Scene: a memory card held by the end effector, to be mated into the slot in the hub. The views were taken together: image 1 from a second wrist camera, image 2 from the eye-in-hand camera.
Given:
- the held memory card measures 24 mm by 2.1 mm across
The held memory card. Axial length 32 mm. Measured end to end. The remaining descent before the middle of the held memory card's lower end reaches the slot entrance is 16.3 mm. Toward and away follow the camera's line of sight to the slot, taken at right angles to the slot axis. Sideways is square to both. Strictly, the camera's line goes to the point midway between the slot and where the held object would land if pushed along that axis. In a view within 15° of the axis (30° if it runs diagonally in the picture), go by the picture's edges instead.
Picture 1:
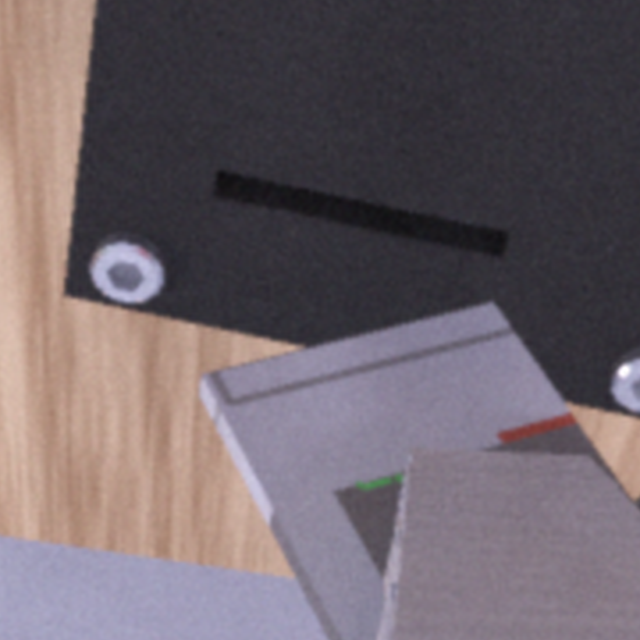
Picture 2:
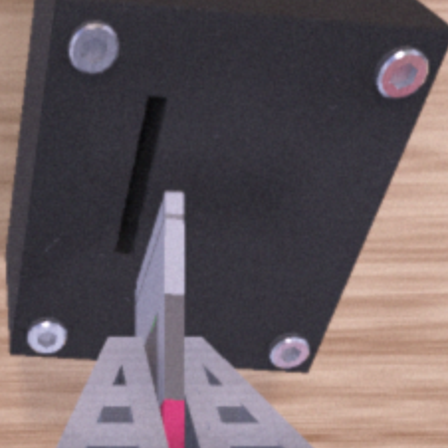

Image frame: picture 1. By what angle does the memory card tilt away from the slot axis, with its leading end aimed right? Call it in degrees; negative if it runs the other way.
-30
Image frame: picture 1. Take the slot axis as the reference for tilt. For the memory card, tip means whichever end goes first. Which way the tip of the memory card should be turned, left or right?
It should be turned to the right.
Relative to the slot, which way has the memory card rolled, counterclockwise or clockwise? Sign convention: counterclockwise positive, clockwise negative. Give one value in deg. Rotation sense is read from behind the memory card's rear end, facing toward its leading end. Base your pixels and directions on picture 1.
5
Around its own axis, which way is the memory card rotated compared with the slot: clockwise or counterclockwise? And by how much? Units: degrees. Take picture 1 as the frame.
Counterclockwise, 5°
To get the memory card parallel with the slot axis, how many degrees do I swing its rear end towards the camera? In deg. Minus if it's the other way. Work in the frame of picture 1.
7
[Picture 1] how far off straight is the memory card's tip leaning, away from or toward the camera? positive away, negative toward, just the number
-7°
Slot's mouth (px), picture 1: (361, 215)
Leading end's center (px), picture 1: (348, 345)
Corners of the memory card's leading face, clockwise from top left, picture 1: (200, 372), (491, 299), (485, 319), (198, 392)
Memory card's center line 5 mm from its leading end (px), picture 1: (377, 392)
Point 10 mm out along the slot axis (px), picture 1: (352, 292)
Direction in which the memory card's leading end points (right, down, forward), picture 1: [-0.37, -0.76, 0.54]
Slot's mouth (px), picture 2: (139, 180)
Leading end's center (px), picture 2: (157, 241)
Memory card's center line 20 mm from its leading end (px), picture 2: (156, 389)
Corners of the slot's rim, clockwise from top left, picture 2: (148, 96), (167, 97), (131, 254), (115, 253)
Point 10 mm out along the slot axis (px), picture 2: (150, 215)
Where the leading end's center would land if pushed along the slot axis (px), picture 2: (139, 181)
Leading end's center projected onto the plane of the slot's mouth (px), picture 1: (363, 216)
